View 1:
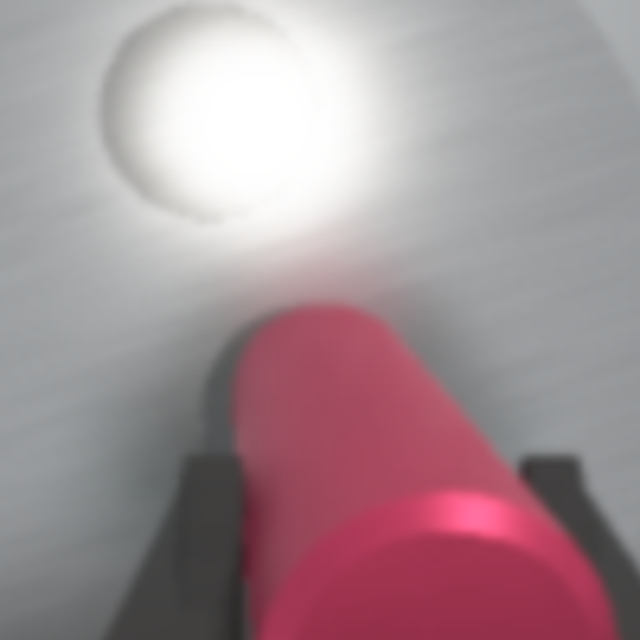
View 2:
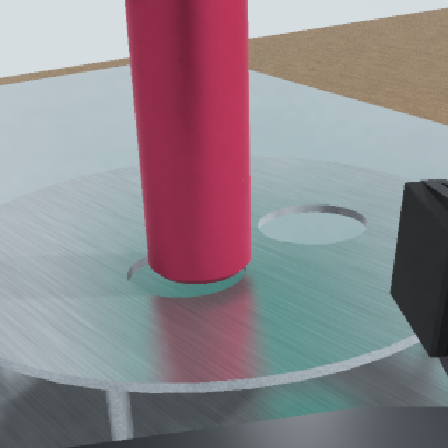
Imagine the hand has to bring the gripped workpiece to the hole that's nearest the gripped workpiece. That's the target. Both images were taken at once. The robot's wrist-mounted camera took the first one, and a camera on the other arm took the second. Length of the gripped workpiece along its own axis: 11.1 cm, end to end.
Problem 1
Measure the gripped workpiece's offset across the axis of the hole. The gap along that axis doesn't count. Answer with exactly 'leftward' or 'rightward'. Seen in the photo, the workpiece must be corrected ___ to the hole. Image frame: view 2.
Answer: leftward

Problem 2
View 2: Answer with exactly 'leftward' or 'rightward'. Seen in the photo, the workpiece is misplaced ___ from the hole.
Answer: rightward

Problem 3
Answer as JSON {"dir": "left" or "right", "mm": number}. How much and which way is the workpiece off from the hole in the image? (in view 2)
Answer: {"dir": "right", "mm": 4}

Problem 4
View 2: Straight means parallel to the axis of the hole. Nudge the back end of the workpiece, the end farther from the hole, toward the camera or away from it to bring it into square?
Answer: Away from it

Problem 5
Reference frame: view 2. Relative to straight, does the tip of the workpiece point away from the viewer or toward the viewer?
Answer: away

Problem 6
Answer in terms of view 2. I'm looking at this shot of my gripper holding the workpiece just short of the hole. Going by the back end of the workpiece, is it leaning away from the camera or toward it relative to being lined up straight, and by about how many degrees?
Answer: Toward the camera, 2°
